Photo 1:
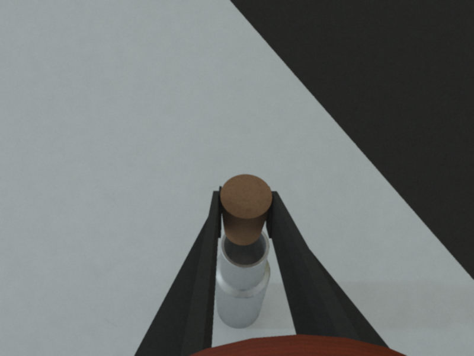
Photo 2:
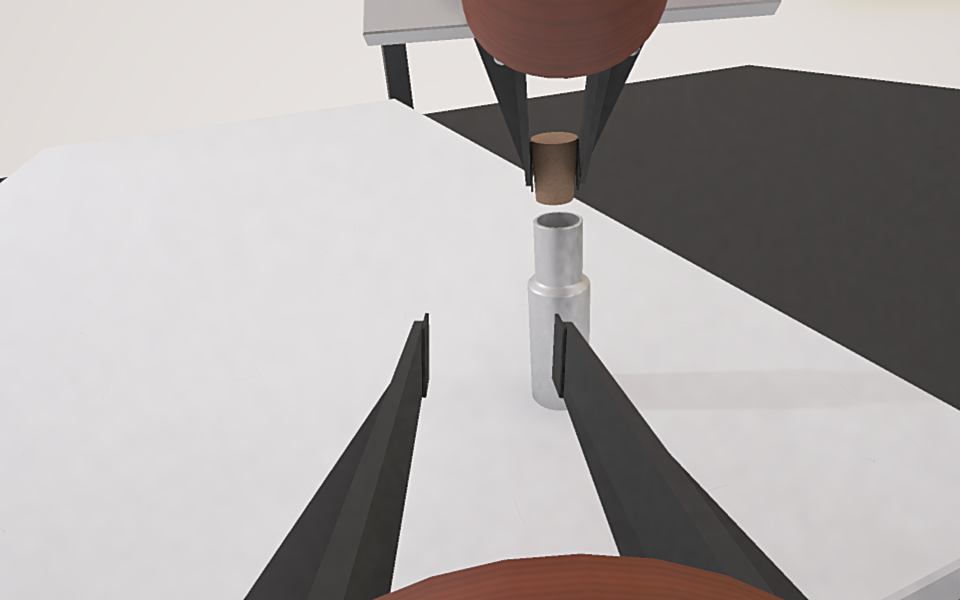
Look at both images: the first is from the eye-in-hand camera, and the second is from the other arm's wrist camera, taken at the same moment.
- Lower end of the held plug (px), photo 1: (242, 227)
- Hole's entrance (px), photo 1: (245, 244)
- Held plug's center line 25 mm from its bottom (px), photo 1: (245, 200)
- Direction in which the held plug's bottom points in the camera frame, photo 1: [-0.03, 0.56, 0.83]
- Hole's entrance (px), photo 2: (558, 219)
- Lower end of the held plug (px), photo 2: (554, 198)
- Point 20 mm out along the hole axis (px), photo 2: (557, 179)
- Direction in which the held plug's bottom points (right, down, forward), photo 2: [0.07, 0.87, 0.49]
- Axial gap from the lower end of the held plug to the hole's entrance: 9.0 mm
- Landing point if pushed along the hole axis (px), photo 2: (554, 216)
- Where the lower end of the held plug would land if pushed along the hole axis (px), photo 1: (242, 236)
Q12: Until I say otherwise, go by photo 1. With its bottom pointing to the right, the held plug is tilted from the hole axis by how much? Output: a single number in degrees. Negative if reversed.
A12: -1
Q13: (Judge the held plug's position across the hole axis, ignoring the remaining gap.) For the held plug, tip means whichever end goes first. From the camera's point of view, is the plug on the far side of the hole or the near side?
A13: The far side
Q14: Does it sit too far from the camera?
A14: Yes.
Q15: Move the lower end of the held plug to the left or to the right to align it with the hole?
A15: Right
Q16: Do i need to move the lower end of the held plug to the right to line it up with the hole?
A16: Yes
